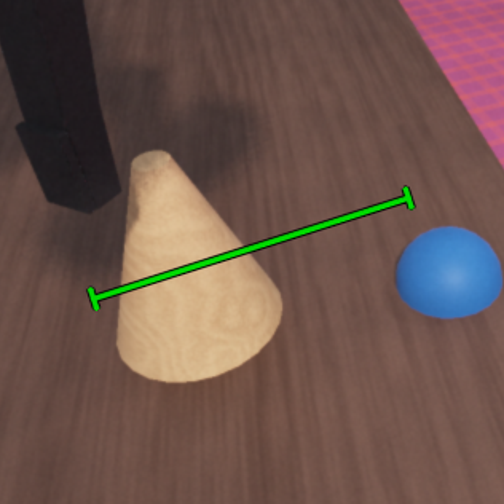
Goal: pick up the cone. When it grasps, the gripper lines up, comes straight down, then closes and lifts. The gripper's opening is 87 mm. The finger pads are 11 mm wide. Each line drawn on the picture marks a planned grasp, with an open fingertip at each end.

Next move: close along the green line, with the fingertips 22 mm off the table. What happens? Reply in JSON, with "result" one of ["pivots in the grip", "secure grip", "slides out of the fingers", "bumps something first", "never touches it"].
{"result": "secure grip"}
